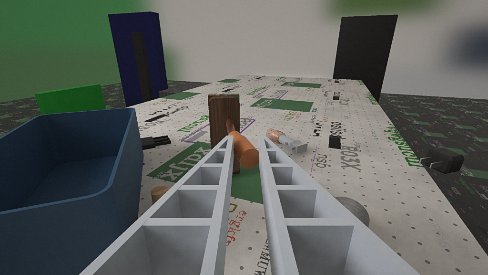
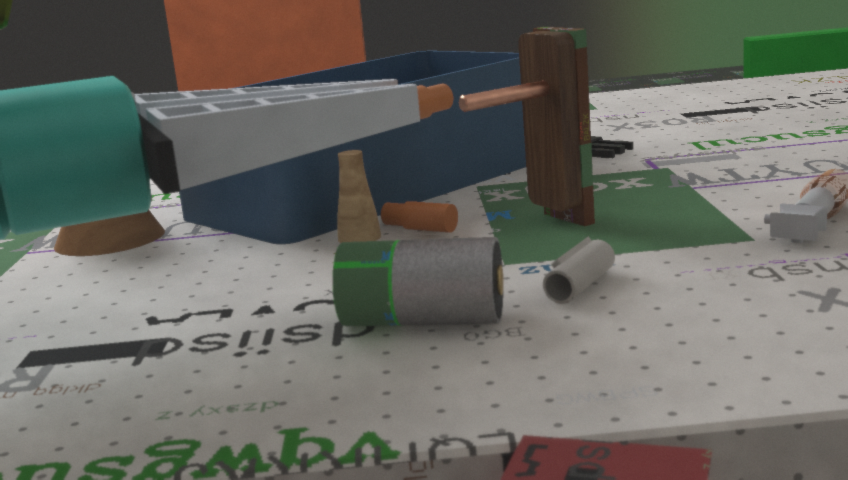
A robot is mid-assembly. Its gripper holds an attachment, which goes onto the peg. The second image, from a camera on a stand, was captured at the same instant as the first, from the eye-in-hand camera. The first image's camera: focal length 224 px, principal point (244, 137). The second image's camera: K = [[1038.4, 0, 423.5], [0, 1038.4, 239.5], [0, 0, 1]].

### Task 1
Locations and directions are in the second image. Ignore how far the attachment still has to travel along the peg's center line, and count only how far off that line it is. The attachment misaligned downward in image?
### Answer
No

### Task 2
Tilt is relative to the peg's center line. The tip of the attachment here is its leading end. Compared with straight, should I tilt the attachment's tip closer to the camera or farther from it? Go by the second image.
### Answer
Closer to the camera.

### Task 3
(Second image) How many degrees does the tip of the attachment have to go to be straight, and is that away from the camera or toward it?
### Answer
10.8°, toward the camera

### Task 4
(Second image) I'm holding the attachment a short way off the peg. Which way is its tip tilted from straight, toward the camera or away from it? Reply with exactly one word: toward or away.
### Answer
away
